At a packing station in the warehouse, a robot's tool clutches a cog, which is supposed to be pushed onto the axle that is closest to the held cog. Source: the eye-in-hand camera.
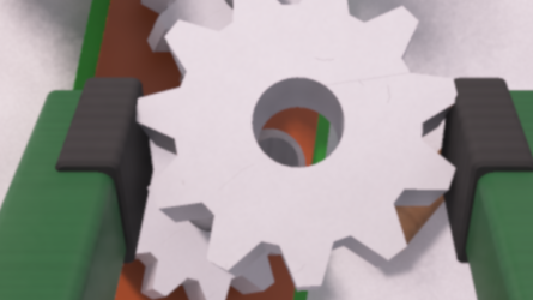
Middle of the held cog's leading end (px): (297, 146)
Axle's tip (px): (275, 161)
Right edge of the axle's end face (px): (298, 163)
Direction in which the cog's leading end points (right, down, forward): [0.00, 0.19, 0.98]
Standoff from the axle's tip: 10 mm
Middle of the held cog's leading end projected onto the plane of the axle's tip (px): (279, 158)
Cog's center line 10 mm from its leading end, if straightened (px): (318, 132)

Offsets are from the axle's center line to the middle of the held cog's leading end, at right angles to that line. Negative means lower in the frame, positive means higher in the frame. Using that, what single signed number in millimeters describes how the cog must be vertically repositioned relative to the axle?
-1 mm

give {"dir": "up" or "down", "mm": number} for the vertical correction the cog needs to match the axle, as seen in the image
{"dir": "down", "mm": 1}

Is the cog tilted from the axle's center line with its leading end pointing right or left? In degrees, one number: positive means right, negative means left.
19
